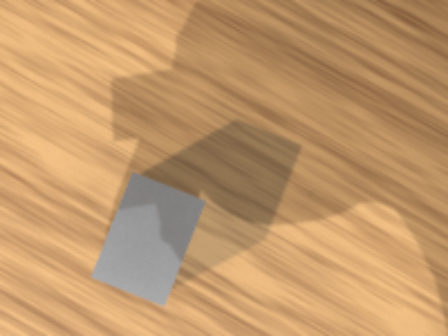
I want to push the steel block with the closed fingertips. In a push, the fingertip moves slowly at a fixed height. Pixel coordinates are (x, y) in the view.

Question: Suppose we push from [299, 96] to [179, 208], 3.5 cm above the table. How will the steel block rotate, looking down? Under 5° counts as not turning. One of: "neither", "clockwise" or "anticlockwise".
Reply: neither
